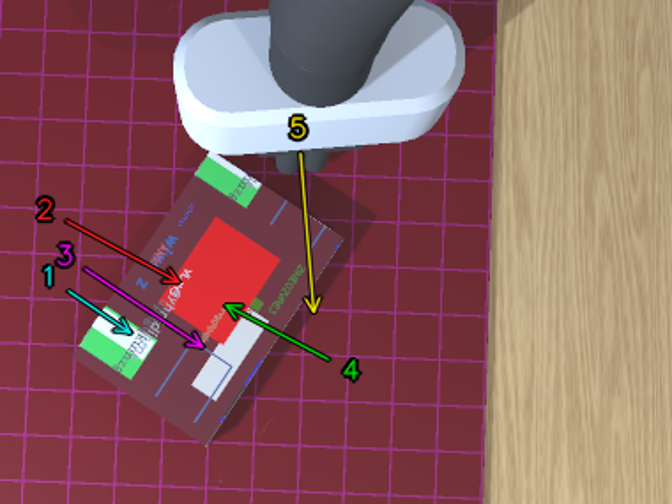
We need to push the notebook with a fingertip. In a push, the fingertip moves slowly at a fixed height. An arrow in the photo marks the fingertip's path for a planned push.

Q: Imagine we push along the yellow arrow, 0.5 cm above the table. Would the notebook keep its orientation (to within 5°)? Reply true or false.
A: false

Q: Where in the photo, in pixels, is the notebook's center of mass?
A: (208, 298)

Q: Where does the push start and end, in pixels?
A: From (300, 152) to (313, 312)
